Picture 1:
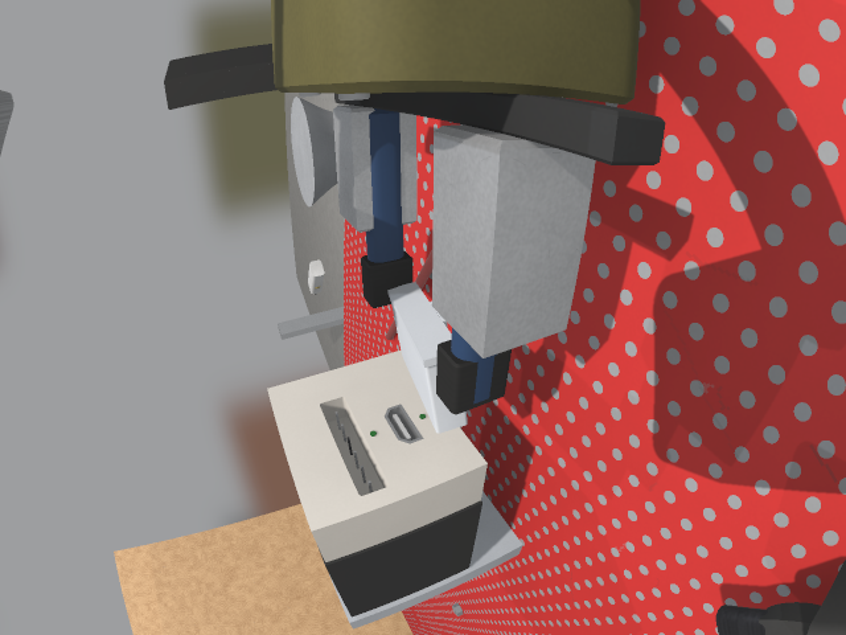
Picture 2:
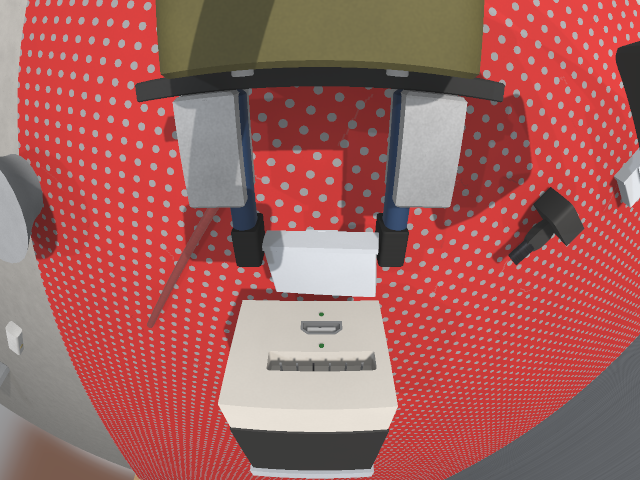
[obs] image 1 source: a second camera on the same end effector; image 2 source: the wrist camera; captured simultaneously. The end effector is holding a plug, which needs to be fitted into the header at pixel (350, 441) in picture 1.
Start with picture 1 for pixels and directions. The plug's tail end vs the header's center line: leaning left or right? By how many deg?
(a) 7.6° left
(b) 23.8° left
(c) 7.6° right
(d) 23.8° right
a

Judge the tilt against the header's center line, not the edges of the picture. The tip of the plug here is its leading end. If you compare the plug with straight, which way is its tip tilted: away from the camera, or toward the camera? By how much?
Toward the camera, 4.2 degrees

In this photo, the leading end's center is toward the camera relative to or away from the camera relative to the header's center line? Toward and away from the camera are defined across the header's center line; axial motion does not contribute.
away

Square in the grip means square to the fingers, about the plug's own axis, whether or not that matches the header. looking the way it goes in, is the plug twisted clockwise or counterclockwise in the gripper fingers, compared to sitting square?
clockwise

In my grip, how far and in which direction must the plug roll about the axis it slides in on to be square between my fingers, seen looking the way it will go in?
9.9° counterclockwise

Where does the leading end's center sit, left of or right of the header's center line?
right

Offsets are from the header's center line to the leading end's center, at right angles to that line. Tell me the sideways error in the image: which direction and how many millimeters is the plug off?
Right, 24.9 mm

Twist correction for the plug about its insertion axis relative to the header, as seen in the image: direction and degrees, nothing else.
counterclockwise 10.2°

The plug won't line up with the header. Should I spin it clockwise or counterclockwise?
Spin it 10.2° counterclockwise.
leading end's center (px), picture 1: (431, 386)
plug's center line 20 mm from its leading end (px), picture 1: (421, 328)
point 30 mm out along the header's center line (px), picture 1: (337, 363)
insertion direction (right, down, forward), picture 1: [0.01, 0.84, 0.54]
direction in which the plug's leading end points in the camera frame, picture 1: [0.15, 0.86, 0.49]
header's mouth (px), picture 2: (321, 361)
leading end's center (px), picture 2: (325, 287)
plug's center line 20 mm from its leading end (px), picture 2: (320, 248)
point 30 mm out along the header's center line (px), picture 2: (322, 303)
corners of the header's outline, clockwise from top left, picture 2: (268, 350), (374, 350), (377, 370), (266, 370)
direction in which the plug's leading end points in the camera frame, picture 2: [0.11, 0.77, 0.62]
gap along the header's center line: 13.5 mm
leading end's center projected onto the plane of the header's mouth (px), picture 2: (325, 311)
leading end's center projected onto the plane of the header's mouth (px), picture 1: (430, 418)

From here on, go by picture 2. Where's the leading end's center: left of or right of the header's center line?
right

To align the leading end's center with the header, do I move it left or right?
left
